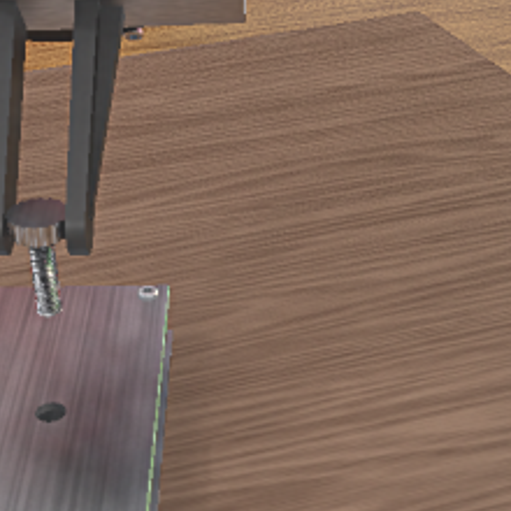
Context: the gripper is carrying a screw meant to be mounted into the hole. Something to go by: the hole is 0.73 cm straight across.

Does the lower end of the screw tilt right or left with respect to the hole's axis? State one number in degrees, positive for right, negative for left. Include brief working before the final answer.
Lower end at (49, 310)
20 mm back along its center line: (40, 235)
If it were straight, that would be at (40, 235)
The difference has a component of 0.0 px left
At about 4.48 px/mm, that's 0.0 / 4.48 = 0.0 mm
Its tail end leans asin(0.0 / 20) = 0° that way
Answer: 0
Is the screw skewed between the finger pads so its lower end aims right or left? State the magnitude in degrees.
0°
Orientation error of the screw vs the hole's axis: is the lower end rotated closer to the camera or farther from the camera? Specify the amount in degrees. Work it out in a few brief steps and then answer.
If it were straight, the screw would be seen about 57° from end-on
It's seen about 57° from end-on
Its tail end leans 57 - 57 = 0°
Answer: 0°
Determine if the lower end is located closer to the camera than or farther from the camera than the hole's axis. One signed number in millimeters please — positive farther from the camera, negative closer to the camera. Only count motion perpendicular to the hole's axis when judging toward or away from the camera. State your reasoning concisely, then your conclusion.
Lower end at (49, 310), hole at (50, 412)
Gap along the axis ≈ 18.0 mm
Pushed straight in, it lands at (57, 372)
Its miss has a component of 38.8 px farther from the camera
Scale that way ≈ 2.56 px/mm
Offset = 38.8 / 2.56 = 15.2 mm
Answer: 15.2
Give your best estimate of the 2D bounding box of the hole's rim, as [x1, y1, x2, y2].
[35, 402, 66, 422]
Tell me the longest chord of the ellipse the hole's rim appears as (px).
32 px
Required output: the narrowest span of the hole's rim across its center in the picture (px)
19 px
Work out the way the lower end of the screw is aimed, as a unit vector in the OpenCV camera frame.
[0.07, 0.84, 0.53]
